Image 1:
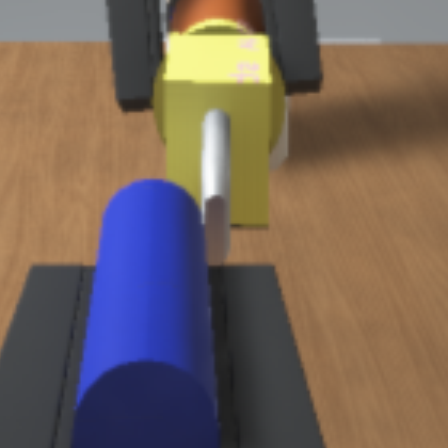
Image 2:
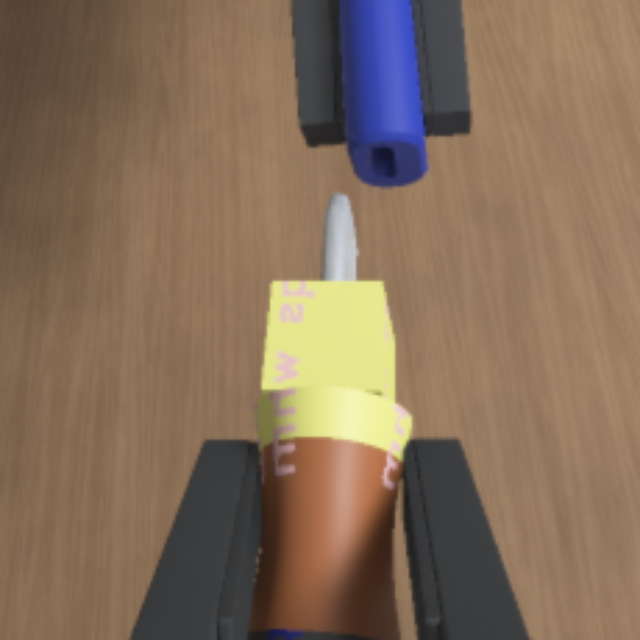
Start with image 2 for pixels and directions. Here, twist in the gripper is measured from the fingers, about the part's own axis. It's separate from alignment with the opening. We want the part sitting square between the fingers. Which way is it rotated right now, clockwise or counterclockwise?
Right now it's rotated counterclockwise, by 6°.
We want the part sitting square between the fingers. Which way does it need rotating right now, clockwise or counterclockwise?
It needs rotating clockwise, by 6°.
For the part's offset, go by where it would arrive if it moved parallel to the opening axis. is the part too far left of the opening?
yes
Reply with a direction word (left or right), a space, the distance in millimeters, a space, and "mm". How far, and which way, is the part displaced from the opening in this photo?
left 9.0 mm
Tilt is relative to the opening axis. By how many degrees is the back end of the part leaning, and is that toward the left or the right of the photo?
4°, toward the left.
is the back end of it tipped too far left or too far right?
left
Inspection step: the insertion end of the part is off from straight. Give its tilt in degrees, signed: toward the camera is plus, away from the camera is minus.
-10°
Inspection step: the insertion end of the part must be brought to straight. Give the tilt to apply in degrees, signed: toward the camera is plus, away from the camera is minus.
10°
